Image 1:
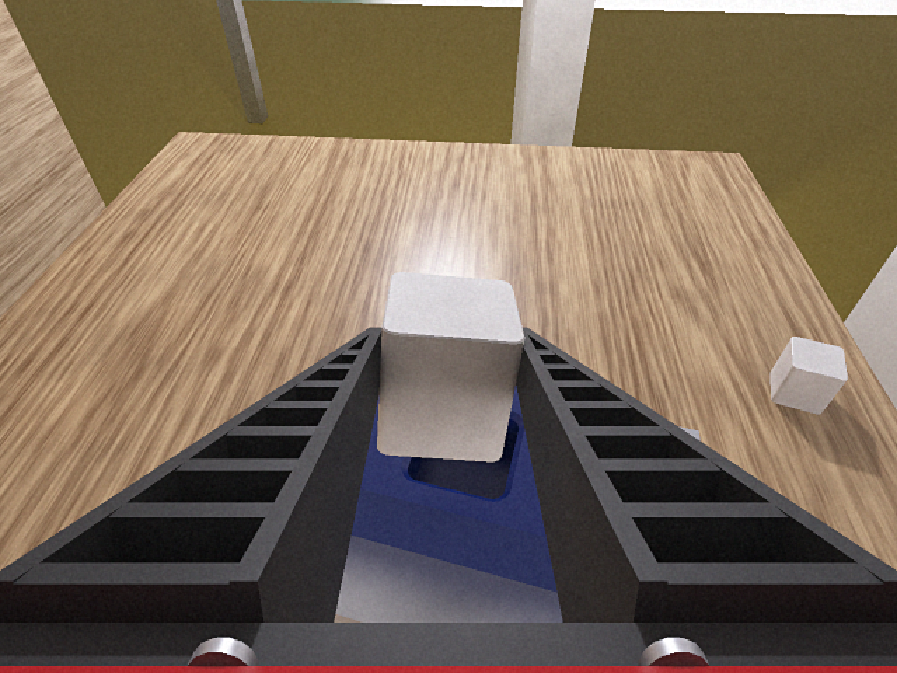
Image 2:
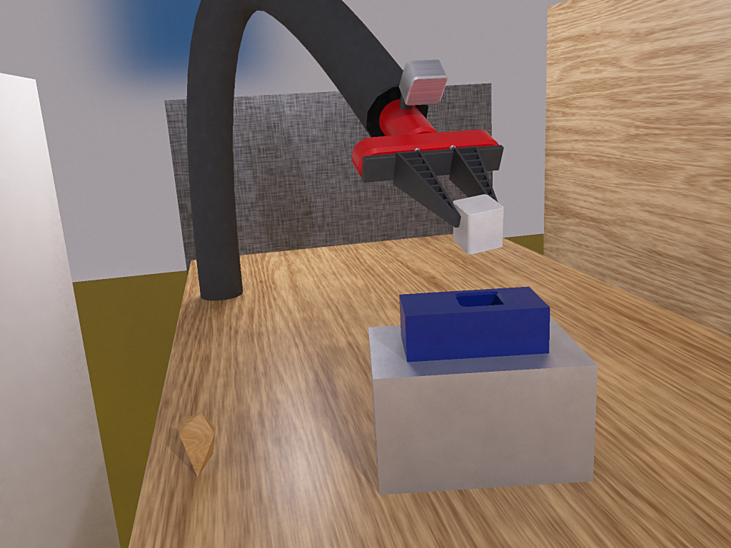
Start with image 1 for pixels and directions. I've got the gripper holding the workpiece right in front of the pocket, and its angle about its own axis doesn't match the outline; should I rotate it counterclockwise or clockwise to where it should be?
Rotate it 16° clockwise.

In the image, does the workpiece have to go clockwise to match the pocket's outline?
Yes.

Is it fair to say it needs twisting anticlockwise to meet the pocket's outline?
No

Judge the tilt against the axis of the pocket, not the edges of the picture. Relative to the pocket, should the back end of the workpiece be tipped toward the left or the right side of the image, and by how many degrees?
Toward the left side, 5 degrees

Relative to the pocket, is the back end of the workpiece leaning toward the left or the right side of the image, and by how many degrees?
Toward the right side, 5 degrees

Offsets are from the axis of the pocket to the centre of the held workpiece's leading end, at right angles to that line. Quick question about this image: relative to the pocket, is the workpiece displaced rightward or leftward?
It's displaced leftward.

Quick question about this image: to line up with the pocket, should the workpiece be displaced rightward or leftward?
It should be displaced rightward.

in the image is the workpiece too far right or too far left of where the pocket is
too far left

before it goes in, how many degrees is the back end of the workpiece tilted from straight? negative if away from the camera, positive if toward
-14°

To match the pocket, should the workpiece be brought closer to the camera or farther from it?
Farther
